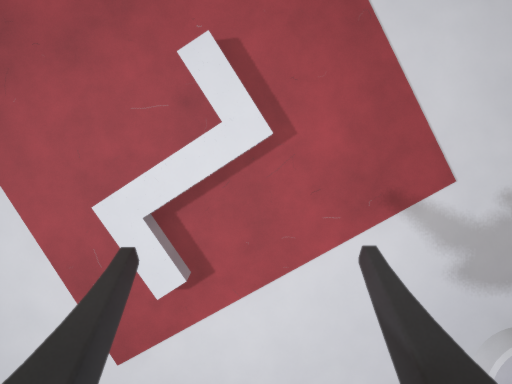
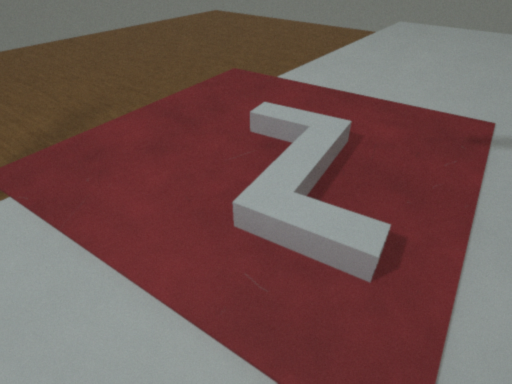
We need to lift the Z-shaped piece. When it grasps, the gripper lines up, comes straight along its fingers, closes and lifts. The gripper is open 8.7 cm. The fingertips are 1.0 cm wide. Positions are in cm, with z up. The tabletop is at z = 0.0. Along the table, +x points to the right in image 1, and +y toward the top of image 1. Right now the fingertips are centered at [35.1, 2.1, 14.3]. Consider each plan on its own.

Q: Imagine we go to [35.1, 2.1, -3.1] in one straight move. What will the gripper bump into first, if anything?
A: The table

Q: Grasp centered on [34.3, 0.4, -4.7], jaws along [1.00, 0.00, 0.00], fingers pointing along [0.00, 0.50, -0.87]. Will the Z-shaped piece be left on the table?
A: Yes.

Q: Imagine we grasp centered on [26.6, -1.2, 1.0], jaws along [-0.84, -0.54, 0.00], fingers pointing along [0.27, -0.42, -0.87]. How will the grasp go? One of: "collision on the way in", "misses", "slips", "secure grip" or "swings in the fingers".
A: secure grip
